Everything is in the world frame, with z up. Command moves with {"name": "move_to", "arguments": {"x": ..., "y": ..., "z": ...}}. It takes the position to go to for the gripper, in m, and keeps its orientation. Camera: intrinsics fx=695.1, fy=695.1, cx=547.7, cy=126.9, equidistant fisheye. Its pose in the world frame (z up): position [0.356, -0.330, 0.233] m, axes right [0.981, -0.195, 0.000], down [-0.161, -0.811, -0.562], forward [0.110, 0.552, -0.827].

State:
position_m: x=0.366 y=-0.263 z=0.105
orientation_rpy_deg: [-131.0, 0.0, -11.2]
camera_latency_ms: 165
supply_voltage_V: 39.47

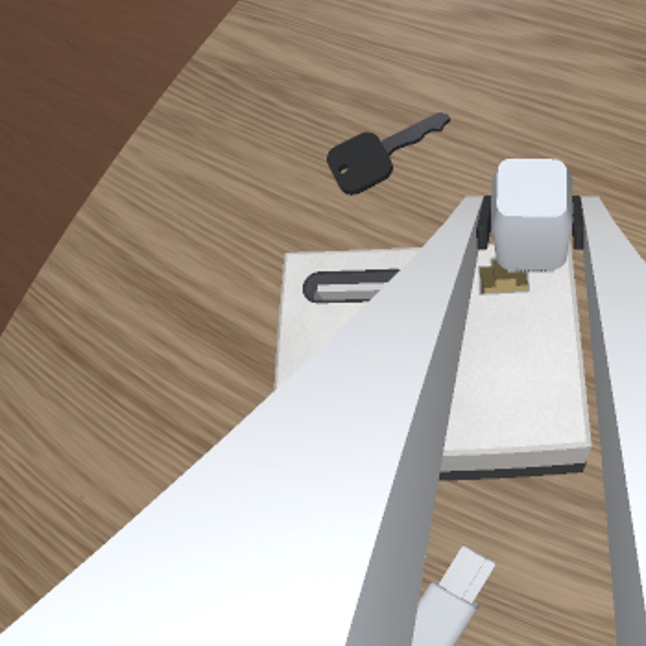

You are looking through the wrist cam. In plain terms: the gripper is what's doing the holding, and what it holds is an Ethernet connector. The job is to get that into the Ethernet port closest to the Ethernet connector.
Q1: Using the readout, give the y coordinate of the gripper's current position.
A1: -0.263 m
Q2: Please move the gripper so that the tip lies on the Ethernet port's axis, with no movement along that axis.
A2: {"name": "move_to", "arguments": {"x": 0.359, "y": -0.262, "z": 0.105}}
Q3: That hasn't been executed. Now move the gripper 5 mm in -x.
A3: {"name": "move_to", "arguments": {"x": 0.361, "y": -0.263, "z": 0.105}}
